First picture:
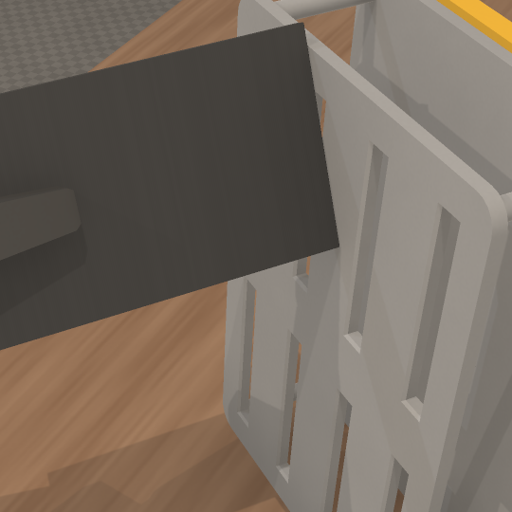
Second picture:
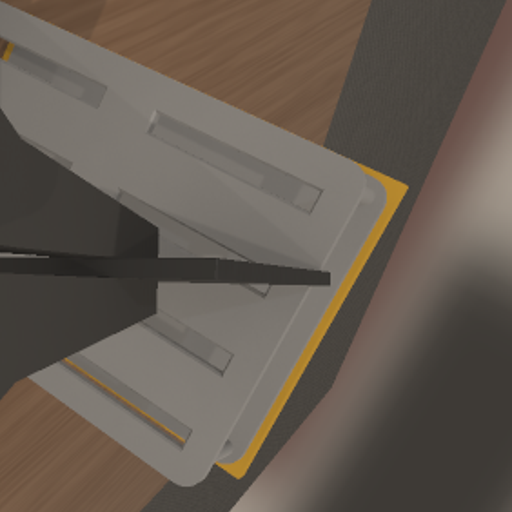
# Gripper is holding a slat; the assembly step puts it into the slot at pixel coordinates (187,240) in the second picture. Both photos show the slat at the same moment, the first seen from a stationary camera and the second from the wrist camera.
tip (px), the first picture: (318, 137)
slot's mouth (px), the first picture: (307, 195)
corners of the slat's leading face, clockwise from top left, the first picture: (296, 22), (304, 22), (340, 246), (332, 245)
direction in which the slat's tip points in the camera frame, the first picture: [0.91, -0.29, 0.29]
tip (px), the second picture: (235, 277)
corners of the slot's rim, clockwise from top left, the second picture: (118, 190), (274, 275), (263, 295), (109, 208)
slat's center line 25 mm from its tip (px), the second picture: (200, 274)
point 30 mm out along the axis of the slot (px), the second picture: (139, 232)
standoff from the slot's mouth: 0 mm
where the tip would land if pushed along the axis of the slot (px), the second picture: (235, 277)
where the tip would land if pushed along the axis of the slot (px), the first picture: (319, 137)

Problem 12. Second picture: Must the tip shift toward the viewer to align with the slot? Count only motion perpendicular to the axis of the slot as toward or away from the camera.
no

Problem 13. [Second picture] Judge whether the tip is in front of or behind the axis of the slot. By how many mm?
15 mm in front

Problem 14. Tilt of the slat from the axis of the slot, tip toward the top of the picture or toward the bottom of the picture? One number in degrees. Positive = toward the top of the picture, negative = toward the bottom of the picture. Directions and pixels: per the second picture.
0

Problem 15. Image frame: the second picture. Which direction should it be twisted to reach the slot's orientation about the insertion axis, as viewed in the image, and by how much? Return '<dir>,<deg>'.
clockwise,27

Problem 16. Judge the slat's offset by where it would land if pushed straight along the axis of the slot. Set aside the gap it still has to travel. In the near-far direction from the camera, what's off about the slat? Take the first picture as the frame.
It's too near the camera.

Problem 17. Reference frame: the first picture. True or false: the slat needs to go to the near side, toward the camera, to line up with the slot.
False
